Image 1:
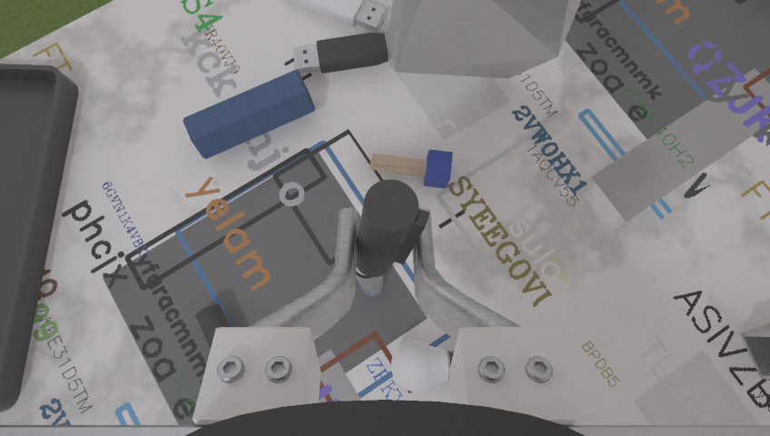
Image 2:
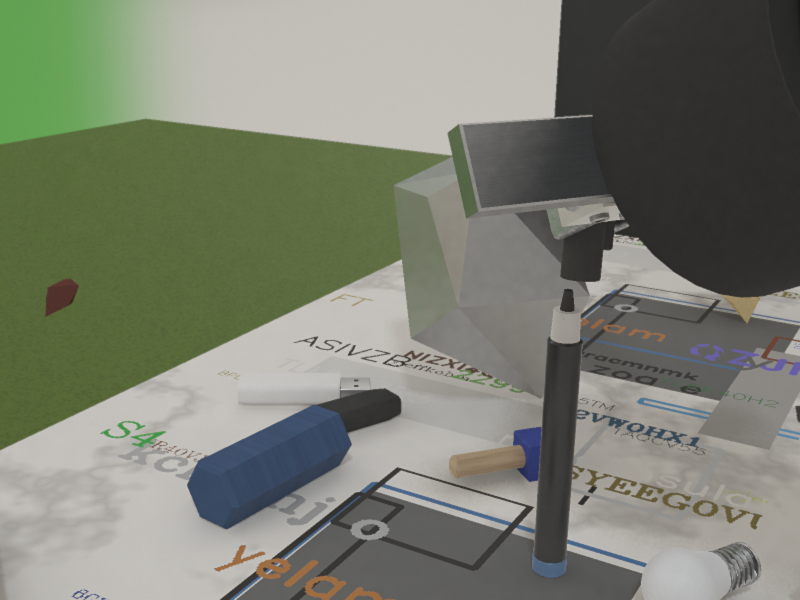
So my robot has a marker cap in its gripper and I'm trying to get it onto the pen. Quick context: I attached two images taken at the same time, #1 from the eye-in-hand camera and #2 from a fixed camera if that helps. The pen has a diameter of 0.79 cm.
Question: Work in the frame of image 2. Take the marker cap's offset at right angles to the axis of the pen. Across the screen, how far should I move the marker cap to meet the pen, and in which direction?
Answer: 2.8 mm to the left
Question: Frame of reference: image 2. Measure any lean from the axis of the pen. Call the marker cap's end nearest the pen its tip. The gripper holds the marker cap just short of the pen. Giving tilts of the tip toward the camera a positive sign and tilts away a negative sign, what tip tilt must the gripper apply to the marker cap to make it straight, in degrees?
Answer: -9°
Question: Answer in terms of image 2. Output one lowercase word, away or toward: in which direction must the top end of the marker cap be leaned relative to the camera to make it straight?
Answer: toward
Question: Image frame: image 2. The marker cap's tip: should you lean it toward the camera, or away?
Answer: away
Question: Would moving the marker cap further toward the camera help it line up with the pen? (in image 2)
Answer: Yes
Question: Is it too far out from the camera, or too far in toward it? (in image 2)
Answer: Too far out from the camera, 0.7 mm.
